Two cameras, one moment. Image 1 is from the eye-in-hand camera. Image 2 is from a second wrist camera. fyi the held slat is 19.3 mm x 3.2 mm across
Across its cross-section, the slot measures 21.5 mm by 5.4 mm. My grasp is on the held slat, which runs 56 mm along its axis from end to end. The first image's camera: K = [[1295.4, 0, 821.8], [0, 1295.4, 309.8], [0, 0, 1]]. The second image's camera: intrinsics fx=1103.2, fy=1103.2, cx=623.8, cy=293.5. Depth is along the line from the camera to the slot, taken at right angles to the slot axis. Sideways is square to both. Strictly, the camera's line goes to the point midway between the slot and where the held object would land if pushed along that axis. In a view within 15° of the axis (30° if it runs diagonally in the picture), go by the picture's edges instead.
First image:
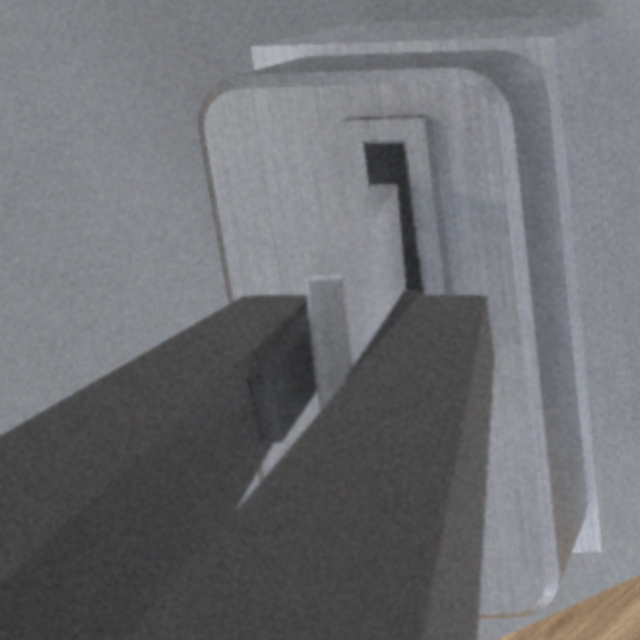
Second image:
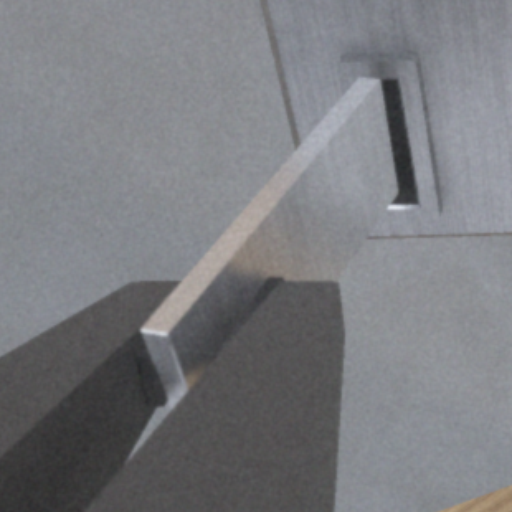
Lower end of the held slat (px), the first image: (390, 256)
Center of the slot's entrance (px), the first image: (393, 223)
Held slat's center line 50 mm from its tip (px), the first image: (343, 360)
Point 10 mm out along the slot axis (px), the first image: (367, 241)
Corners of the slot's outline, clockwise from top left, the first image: (361, 144), (402, 143), (422, 299), (383, 301)
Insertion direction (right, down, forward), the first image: [0.00, -0.29, 0.96]
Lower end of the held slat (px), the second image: (380, 136)
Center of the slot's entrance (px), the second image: (390, 146)
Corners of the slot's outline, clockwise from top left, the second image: (360, 82), (397, 81), (418, 206), (384, 207)
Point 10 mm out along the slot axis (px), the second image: (378, 180)
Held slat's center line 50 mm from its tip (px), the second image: (207, 360)
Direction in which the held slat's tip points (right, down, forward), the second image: [0.22, -0.62, 0.76]
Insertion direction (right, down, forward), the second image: [0.00, -0.59, 0.81]
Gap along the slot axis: 3.6 mm
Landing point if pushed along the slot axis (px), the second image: (384, 124)
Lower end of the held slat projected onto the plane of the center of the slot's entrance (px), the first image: (399, 250)
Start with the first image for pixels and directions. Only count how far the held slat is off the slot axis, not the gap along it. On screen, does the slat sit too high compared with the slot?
No
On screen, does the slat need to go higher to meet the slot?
Yes
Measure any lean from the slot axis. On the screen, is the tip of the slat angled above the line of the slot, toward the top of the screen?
No
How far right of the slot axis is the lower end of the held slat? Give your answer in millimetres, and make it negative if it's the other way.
+0.5
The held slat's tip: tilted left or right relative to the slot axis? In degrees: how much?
Left, 13°
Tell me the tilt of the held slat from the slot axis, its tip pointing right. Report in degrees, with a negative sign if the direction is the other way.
-13
